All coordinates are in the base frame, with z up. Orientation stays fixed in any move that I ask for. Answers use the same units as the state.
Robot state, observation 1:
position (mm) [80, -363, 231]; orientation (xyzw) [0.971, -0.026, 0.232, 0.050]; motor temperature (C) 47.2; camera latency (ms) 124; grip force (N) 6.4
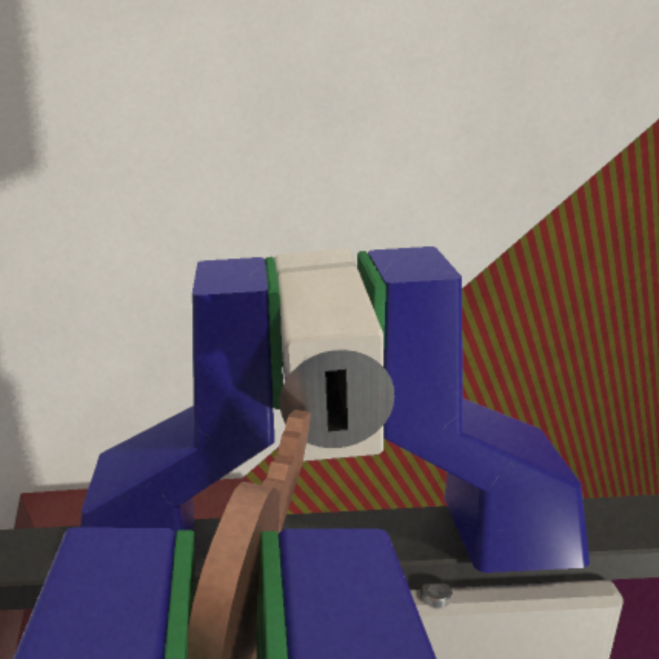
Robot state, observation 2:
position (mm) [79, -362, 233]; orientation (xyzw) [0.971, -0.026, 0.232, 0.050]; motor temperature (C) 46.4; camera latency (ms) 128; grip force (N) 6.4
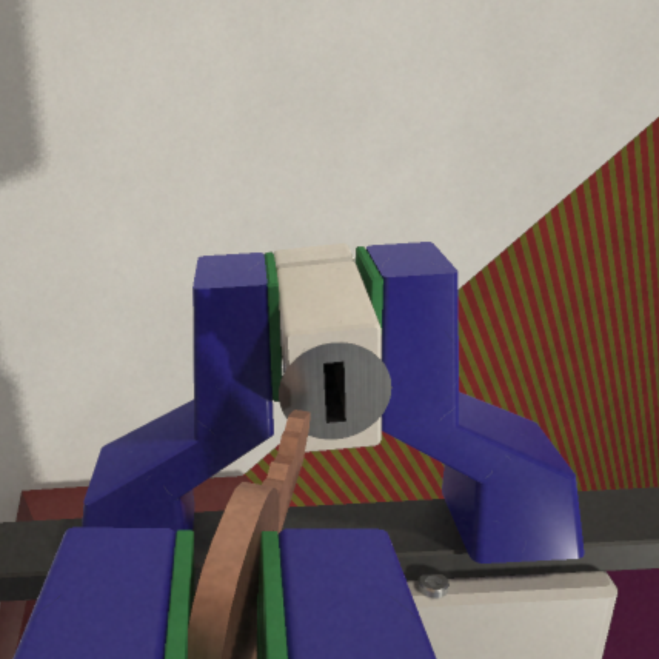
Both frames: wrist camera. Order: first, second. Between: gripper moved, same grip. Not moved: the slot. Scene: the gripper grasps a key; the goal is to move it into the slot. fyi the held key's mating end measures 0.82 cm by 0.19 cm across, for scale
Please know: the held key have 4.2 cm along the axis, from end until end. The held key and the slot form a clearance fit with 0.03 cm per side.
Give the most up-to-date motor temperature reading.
46.4 C
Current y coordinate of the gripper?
-362 mm
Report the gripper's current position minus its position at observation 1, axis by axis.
[-1, 1, 2]
